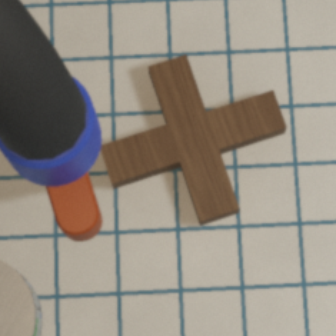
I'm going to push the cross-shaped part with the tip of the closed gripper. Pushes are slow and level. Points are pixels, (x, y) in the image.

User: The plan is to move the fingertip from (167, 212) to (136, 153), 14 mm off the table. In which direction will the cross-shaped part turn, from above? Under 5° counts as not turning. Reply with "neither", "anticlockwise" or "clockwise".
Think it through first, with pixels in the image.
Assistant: In the image, it goes mostly up.
The center of mass is at (193, 139).
The push's line passes left of the center of mass.
Pushing up, left of the center of mass, turns it clockwise.
Answer: clockwise
